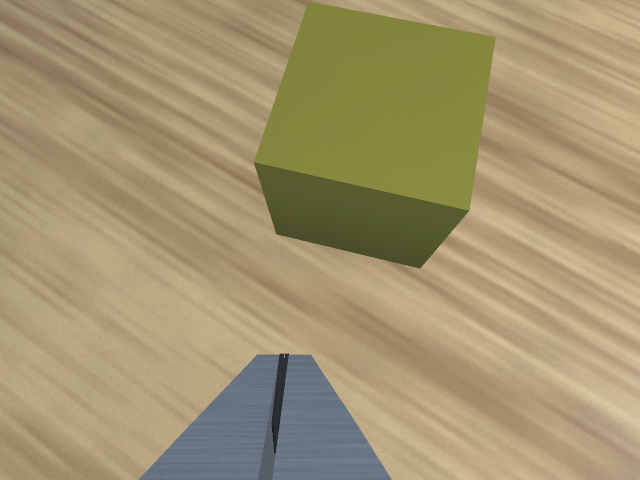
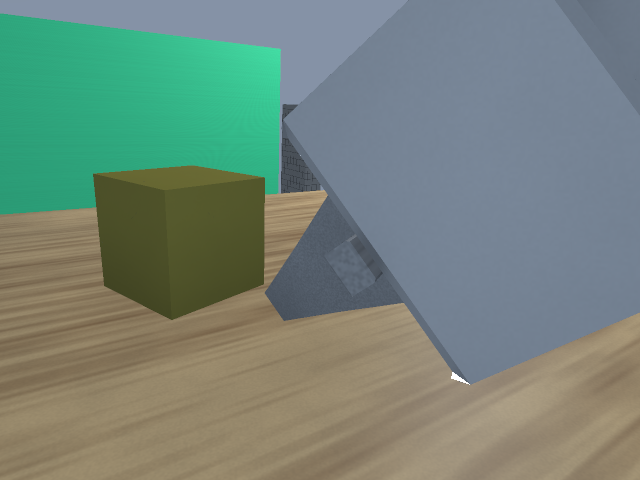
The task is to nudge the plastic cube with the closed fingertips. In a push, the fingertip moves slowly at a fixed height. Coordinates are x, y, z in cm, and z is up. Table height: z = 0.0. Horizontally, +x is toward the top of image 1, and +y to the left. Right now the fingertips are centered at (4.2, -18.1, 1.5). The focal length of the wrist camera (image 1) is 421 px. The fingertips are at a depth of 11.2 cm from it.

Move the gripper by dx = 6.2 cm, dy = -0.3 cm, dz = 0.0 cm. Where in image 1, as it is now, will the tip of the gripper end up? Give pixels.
(298, 161)

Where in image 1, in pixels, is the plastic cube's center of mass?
(370, 149)

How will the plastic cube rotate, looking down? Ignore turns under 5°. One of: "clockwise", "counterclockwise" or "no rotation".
clockwise

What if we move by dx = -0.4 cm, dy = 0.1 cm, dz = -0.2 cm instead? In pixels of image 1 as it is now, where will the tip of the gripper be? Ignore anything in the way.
(281, 382)
